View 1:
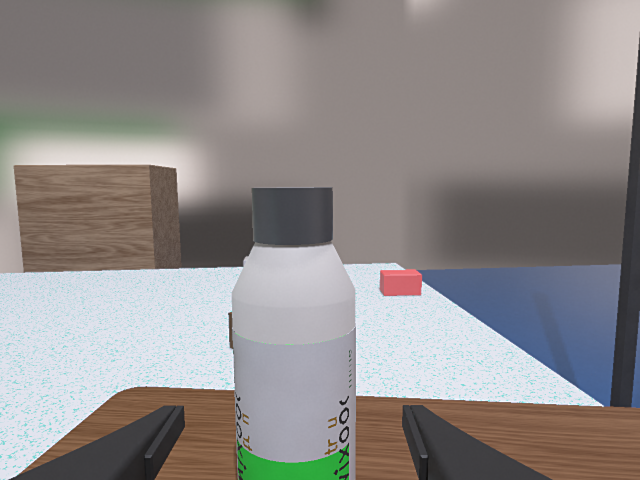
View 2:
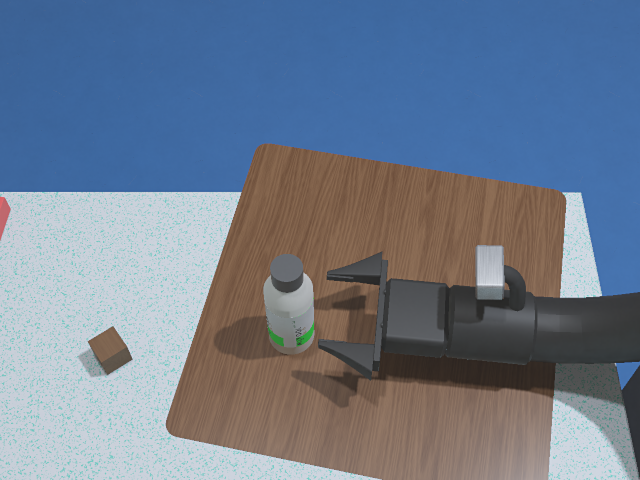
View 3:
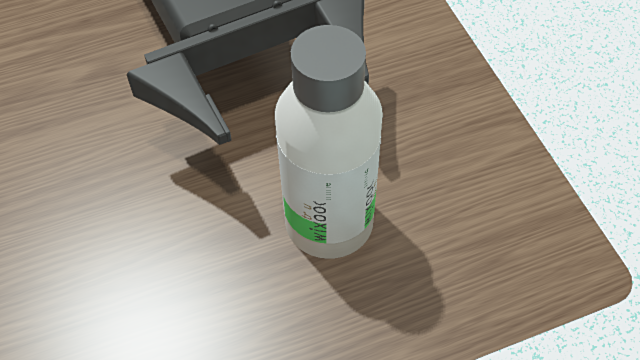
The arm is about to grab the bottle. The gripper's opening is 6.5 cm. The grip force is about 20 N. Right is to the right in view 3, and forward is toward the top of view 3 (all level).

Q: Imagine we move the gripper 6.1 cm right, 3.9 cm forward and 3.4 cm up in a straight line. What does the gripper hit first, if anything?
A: Nothing
